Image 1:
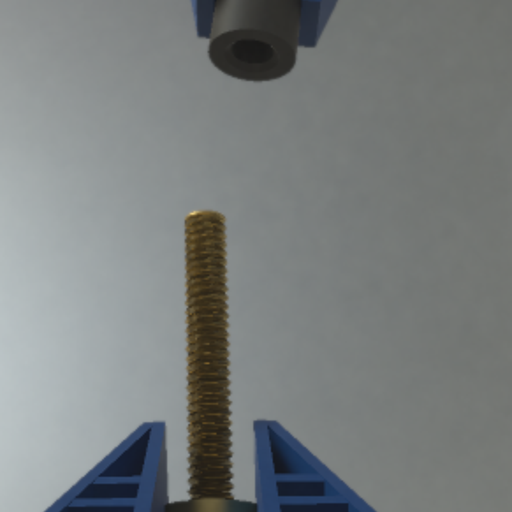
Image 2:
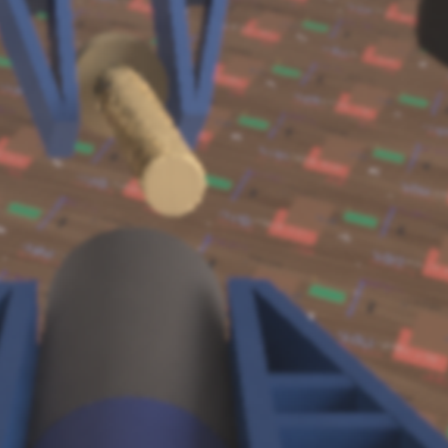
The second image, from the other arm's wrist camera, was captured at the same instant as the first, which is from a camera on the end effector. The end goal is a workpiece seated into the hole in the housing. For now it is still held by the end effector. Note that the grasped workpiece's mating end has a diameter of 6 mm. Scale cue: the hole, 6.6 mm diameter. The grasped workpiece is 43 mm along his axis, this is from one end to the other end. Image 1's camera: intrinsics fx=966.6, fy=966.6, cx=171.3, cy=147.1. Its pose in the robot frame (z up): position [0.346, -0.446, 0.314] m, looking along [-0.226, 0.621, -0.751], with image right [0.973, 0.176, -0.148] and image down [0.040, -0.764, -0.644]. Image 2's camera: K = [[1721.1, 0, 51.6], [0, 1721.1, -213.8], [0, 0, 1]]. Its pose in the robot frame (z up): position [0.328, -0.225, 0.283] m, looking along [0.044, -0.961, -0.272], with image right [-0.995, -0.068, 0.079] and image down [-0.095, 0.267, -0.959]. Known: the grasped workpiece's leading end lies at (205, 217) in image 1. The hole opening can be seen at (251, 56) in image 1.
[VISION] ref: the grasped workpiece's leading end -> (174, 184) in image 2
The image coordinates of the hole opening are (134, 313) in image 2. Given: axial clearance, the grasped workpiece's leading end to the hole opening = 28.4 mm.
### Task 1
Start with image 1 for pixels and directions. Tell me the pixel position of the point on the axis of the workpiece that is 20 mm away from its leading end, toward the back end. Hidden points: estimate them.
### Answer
(208, 358)
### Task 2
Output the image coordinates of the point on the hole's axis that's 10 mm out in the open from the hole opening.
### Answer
(244, 110)
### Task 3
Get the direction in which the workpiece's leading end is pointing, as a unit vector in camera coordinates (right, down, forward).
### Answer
[0.00, -0.89, 0.47]
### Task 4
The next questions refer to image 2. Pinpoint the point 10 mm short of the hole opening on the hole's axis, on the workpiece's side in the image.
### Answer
(135, 262)
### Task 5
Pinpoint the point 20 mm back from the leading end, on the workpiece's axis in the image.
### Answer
(142, 129)
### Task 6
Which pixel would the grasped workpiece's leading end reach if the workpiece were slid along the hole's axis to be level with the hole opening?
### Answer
(180, 312)
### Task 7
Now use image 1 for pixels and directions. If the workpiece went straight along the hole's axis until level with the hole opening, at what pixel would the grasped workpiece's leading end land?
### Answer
(229, 54)
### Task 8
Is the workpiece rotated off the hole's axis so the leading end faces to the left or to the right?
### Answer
Left
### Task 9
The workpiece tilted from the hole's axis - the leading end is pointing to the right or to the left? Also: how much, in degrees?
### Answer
9° left
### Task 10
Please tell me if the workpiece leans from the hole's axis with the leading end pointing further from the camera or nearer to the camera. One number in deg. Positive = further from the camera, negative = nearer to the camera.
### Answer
-2
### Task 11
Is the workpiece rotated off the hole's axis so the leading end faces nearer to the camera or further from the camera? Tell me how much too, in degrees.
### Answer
2° nearer
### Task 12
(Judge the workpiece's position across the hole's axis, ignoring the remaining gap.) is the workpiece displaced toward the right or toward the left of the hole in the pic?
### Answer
toward the left
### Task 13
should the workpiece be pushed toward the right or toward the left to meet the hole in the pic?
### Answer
toward the right
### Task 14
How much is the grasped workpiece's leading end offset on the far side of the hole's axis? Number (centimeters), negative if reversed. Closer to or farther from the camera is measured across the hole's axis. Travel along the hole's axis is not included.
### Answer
0.02
